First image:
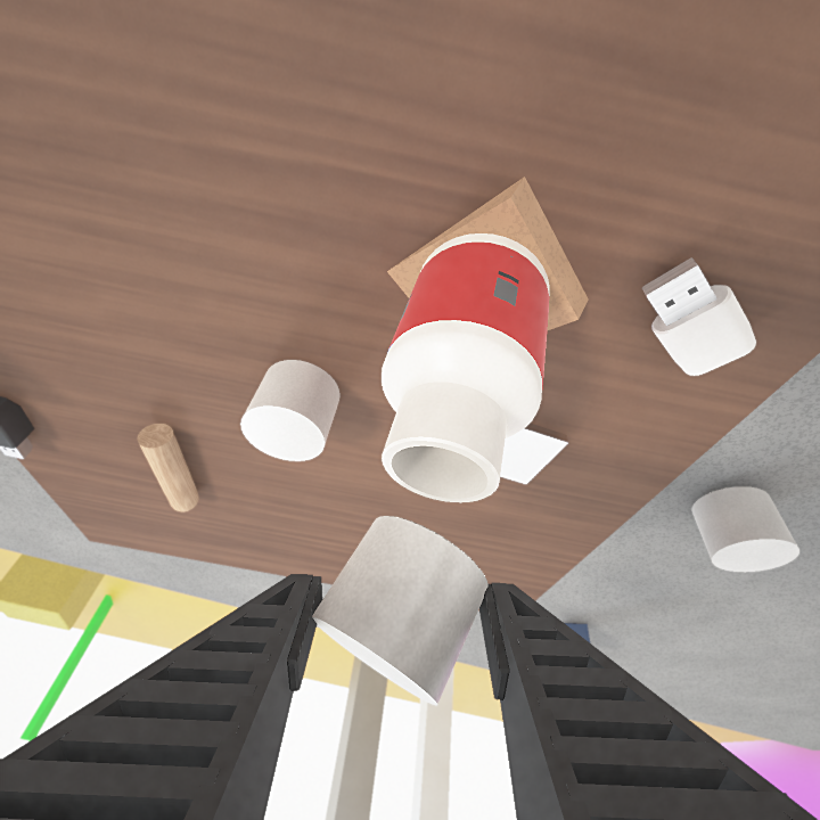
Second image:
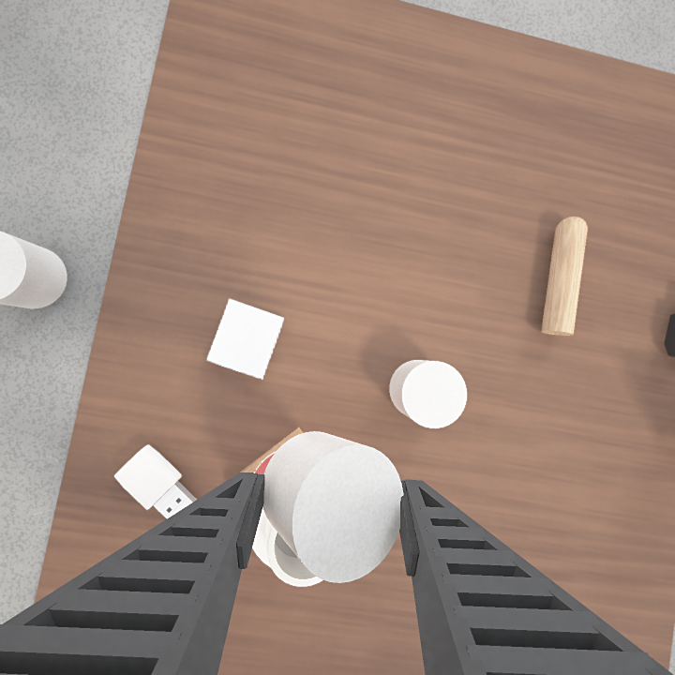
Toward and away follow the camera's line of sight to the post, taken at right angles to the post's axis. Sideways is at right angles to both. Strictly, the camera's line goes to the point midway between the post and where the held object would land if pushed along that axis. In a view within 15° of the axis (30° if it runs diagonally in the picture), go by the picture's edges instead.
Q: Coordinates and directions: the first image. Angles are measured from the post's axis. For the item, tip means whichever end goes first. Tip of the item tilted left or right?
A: Right

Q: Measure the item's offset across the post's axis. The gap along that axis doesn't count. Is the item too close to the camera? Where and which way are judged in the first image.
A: No.

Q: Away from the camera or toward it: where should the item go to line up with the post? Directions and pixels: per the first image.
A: Toward it

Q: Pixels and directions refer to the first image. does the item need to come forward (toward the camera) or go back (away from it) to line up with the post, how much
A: forward, 18.7 mm
